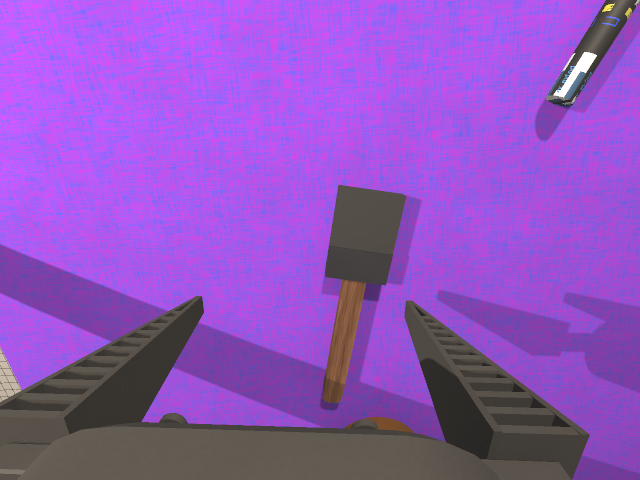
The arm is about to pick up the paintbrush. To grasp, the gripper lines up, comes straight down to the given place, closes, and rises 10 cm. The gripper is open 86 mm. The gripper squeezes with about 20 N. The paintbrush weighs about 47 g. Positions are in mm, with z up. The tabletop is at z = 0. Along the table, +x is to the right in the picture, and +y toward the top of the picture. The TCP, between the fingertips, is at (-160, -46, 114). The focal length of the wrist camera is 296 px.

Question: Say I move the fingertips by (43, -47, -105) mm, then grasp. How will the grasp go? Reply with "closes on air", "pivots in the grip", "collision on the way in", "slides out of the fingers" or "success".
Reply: success
